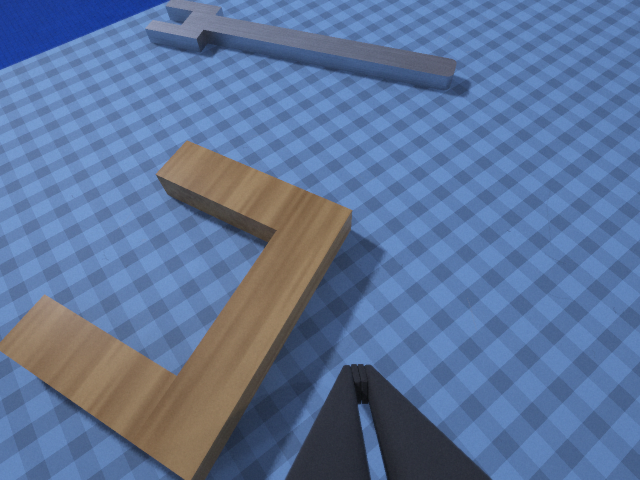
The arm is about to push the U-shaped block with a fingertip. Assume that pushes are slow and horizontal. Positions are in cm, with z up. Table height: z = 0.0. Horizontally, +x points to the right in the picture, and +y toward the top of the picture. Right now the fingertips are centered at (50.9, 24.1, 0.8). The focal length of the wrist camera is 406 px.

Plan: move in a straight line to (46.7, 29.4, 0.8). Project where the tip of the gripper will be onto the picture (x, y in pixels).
(261, 256)

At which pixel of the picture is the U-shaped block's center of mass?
(211, 290)

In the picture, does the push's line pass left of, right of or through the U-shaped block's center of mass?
Right of it

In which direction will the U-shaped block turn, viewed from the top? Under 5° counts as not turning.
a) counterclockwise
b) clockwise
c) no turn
a

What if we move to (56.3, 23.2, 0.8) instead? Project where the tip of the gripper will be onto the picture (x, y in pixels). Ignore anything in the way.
(499, 397)

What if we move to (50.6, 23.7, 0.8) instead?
(351, 386)

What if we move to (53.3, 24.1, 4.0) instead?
(435, 352)

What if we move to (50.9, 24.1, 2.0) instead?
(359, 367)
